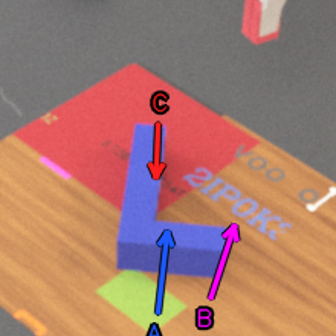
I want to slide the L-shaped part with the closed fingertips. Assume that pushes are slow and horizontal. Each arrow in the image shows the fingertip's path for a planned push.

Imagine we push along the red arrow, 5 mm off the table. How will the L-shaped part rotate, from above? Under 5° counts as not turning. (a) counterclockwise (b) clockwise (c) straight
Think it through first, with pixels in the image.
The push goes from (158, 124) to (156, 176).
In the image, it goes mostly down.
The center of mass is at (154, 210). Projected to the push's height, it's at (154, 217).
The push's line passes through the center of mass.
Pushing down, through the center of mass, slides it with almost no turn.
Answer: c
